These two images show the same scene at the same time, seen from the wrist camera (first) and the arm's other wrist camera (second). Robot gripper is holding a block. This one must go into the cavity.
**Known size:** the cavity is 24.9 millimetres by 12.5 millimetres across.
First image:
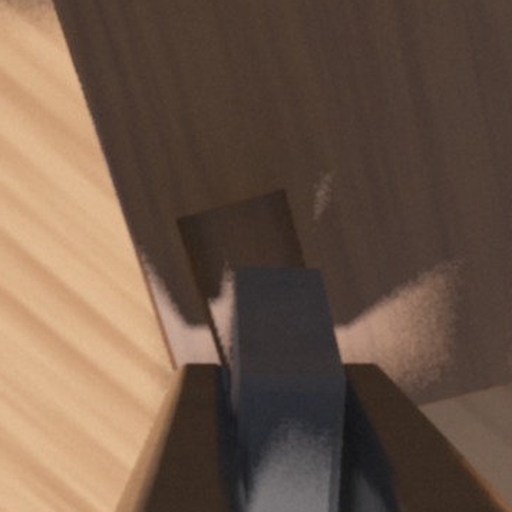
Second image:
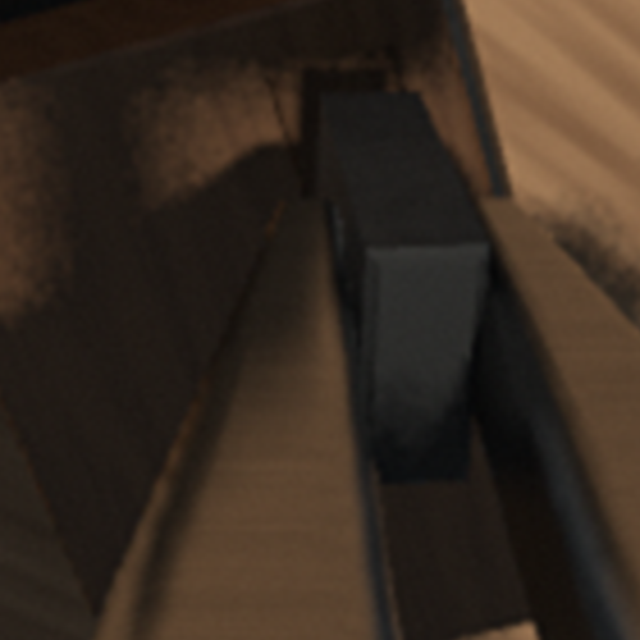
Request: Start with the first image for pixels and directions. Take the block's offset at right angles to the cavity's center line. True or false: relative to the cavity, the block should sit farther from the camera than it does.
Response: False
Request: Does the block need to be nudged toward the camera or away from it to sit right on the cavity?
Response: Toward it
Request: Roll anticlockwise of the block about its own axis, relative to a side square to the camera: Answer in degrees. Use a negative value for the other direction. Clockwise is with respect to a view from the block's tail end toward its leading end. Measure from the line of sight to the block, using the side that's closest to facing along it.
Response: -8
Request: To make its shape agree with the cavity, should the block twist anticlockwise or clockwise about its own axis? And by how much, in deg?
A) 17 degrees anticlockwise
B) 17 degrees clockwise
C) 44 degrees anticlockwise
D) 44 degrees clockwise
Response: A
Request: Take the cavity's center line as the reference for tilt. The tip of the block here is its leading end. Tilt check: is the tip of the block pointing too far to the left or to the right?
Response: right
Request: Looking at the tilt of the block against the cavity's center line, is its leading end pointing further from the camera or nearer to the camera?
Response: Further
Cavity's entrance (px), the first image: (258, 301)
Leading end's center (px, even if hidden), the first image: (273, 356)
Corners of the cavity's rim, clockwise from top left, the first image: (175, 218), (284, 188), (337, 380), (233, 407)
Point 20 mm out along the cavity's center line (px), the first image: (279, 391)
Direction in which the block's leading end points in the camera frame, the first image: [0.07, -0.31, 0.95]
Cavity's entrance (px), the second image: (363, 174)
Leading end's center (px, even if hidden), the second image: (363, 192)
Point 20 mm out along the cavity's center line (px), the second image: (385, 286)
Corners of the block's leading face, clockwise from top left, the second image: (329, 98), (406, 96), (396, 281), (322, 284)
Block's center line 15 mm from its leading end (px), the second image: (393, 288)
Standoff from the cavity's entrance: 8.3 mm
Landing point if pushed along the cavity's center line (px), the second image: (355, 151)
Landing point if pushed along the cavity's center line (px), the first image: (264, 321)
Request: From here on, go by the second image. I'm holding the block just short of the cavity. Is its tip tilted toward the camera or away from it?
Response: Toward the camera.
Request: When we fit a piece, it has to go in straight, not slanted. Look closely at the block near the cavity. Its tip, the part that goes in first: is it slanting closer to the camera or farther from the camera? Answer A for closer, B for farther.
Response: A
